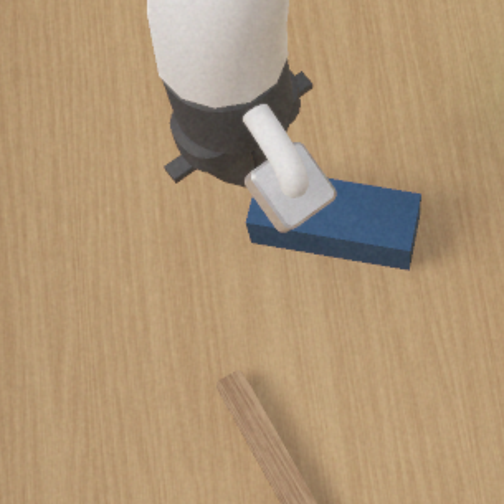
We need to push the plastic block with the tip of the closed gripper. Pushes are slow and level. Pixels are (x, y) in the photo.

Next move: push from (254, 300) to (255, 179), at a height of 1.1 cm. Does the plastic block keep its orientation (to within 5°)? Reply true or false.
false
